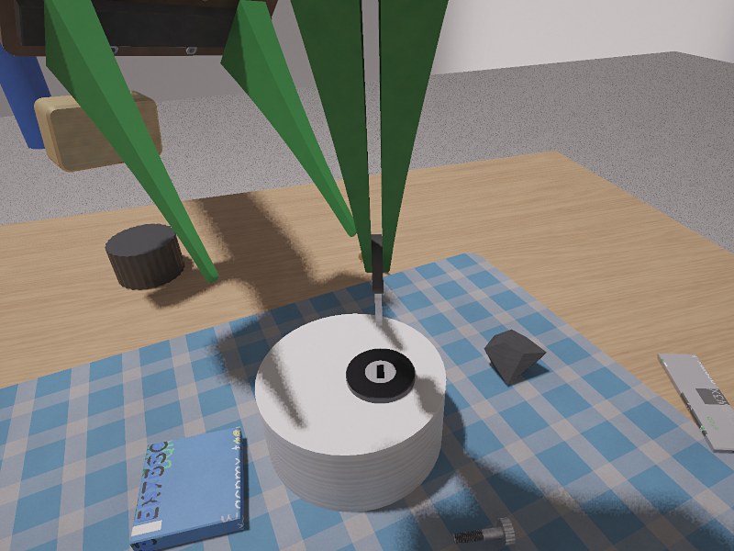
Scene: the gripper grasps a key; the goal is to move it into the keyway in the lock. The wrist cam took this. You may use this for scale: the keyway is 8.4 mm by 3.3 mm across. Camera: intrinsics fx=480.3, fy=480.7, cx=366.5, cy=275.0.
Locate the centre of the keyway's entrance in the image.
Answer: x=380, y=371

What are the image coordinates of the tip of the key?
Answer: x=378, y=323

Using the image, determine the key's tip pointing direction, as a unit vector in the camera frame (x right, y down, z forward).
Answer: [0.03, 0.56, 0.82]

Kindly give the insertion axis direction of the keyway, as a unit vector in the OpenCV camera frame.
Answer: [0.04, 0.83, 0.56]

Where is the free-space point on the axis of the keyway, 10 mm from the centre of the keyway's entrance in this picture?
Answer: x=379, y=355

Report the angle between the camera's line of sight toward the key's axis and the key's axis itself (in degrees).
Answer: 29

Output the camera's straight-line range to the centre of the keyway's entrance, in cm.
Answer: 21.7 cm

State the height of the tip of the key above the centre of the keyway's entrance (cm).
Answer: 2.41

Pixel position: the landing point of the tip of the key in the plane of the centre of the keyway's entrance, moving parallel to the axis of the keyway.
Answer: x=380, y=364

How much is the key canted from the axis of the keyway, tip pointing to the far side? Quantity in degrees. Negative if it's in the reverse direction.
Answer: 21

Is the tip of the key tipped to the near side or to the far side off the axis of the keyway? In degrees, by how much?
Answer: 21° to the far side

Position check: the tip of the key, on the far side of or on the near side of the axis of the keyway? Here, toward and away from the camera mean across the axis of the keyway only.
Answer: far side
